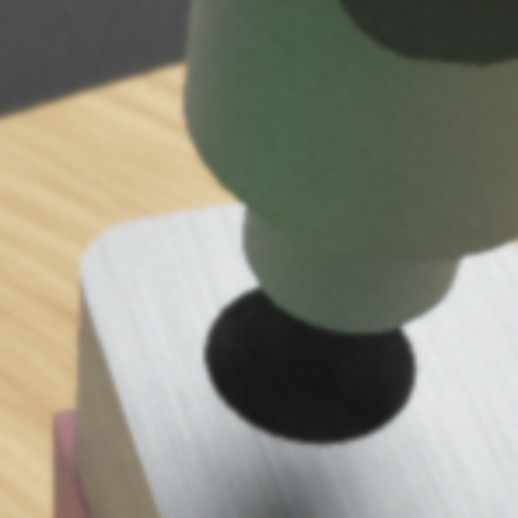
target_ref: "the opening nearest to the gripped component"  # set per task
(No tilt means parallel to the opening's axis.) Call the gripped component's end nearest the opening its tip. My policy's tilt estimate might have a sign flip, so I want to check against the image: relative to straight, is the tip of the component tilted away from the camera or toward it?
The tip is tilted away from the camera.
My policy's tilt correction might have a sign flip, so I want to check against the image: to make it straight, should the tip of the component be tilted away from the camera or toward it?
The tip should be tilted toward the camera.
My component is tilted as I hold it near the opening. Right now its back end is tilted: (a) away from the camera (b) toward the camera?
b
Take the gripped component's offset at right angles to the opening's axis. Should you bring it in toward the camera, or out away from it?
Out away from it
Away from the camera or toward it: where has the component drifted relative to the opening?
Toward it
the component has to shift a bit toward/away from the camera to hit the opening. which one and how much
away, 1 mm
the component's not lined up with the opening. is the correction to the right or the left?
to the left
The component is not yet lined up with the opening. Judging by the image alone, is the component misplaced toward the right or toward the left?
Toward the right
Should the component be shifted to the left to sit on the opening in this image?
Yes
